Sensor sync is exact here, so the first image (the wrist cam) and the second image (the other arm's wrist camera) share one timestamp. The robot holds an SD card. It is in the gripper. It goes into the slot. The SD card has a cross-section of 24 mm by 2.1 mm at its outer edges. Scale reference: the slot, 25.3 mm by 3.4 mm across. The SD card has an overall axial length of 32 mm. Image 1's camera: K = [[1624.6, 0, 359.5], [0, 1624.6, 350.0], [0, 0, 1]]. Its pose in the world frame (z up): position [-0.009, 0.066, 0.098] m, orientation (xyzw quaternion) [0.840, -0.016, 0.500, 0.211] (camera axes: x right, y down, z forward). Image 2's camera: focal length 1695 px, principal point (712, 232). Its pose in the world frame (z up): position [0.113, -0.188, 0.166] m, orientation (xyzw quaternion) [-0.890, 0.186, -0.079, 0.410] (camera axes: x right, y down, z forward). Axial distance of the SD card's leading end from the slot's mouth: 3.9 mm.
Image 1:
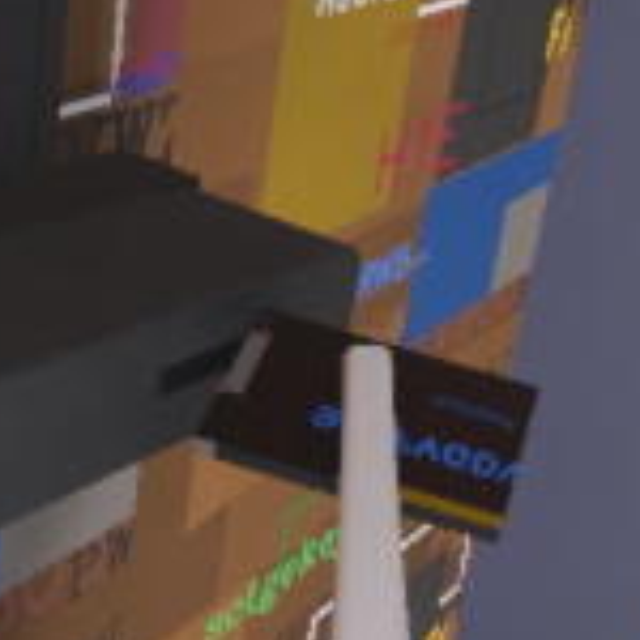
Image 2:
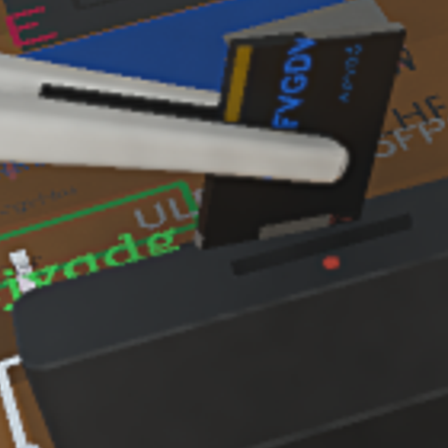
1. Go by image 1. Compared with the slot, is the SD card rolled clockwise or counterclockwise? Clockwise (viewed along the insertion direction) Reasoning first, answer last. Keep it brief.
Across its leading end, its midline runs from (228, 383) to (230, 368)
Matched to the slot, that would run from (227, 384) to (231, 366)
So it's rolled about 15° counterclockwise
So: counterclockwise
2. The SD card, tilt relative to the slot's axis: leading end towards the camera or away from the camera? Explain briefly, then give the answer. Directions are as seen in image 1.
If it were straight, the SD card would be seen about 62° from end-on
It's seen about 80° from end-on
Its rear end leans 80 - 62 = 18° away from the camera, so its leading end points towards the camera
So: towards
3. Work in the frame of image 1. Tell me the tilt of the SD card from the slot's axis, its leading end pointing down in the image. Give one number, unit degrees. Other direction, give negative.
6
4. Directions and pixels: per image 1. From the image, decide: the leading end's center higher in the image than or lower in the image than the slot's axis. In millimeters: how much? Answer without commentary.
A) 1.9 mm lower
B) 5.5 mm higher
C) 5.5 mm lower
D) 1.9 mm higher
A
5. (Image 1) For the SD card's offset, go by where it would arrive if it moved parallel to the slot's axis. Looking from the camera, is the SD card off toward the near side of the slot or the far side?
Near side
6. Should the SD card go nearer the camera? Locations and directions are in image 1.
No
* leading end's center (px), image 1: (229, 375)
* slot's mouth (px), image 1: (227, 355)
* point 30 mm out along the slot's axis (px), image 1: (465, 454)
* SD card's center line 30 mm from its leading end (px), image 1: (501, 456)
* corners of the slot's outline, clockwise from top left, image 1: (160, 370), (291, 316), (286, 343), (156, 399)
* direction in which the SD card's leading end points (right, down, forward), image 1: [-0.96, -0.28, 0.10]
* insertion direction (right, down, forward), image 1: [-0.85, -0.34, 0.41]
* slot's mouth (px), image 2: (323, 244)
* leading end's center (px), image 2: (279, 231)
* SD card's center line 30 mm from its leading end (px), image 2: (318, 47)
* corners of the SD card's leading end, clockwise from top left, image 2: (193, 241), (352, 212), (359, 221), (200, 251)
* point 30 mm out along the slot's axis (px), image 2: (285, 66)
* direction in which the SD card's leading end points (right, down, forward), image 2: [-0.31, 0.78, 0.55]
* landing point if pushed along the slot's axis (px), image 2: (284, 252)
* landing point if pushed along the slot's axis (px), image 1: (200, 363)
